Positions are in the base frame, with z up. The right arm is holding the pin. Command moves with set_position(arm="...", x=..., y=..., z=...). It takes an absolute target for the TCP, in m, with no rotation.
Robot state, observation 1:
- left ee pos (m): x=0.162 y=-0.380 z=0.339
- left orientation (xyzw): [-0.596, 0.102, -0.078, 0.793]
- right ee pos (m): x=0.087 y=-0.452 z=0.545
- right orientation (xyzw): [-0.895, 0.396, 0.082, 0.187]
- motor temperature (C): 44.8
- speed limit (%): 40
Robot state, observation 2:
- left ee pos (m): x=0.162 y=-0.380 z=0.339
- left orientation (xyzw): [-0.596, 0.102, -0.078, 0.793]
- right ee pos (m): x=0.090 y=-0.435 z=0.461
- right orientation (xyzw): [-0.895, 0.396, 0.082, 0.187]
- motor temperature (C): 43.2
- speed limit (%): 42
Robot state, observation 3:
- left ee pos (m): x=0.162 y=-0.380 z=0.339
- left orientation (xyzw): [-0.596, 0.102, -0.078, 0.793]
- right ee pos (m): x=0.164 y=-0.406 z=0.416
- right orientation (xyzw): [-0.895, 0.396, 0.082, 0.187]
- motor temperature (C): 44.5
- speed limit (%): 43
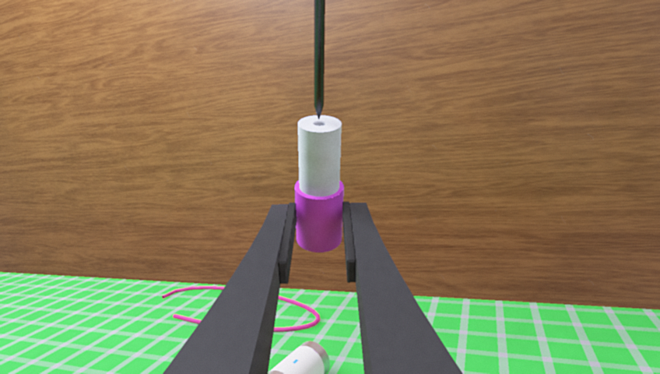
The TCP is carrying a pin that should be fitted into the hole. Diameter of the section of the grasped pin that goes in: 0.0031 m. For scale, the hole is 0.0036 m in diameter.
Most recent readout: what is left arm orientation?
[-0.596, 0.102, -0.078, 0.793]
